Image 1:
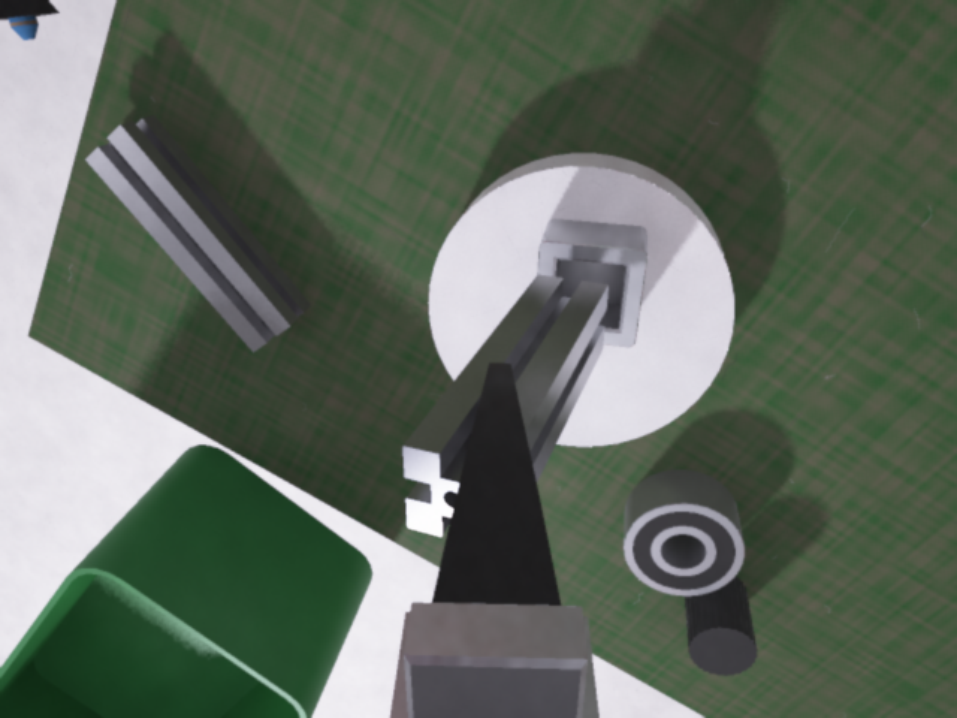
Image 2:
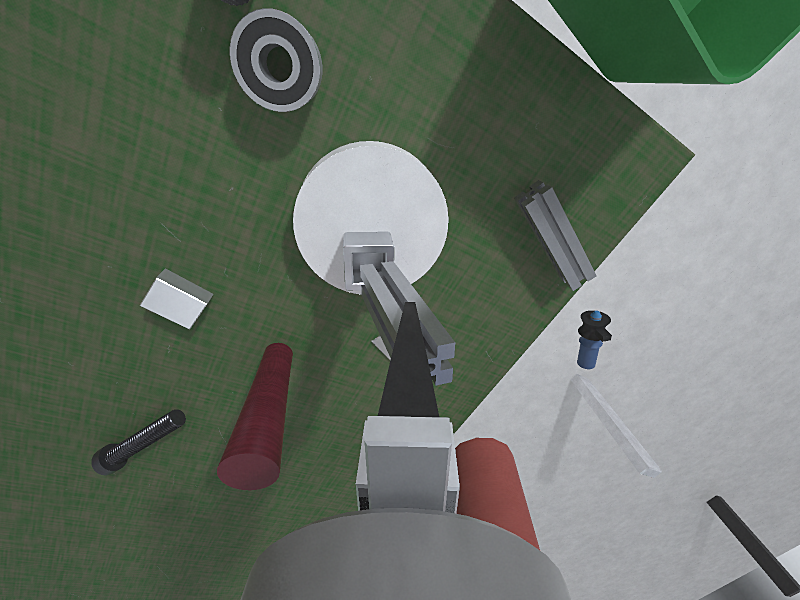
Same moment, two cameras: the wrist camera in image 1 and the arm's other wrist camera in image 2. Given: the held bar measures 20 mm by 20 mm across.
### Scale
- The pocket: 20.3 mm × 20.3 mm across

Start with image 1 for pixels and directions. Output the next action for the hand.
Tilt the held bar's tail end 10° right and 4° to the near side, pivoting on its tip. Move the held bar 0.004 m right. Then slide it straight in.
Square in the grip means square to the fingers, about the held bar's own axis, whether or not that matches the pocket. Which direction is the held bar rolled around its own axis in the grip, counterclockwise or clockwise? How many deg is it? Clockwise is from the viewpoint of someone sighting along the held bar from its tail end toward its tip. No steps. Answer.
0°
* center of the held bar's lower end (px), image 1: [570, 312]
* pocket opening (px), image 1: [588, 295]
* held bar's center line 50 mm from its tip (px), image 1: [513, 403]
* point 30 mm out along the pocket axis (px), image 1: [581, 338]
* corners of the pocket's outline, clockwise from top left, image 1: [556, 259], [627, 266], [619, 330], [551, 323]
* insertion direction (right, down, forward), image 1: [0.18, -0.44, 0.88]
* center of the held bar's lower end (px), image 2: [377, 278]
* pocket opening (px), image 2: [369, 268]
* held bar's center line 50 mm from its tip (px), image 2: [403, 321]
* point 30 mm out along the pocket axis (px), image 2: [371, 292]
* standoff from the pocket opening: 0.014 m
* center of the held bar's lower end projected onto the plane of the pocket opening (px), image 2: [375, 268]
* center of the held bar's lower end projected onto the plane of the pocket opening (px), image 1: [574, 294]
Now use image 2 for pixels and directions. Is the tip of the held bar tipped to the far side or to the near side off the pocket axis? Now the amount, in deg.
far side, 2°
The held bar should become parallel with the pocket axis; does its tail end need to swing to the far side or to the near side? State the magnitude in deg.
far side, 2°
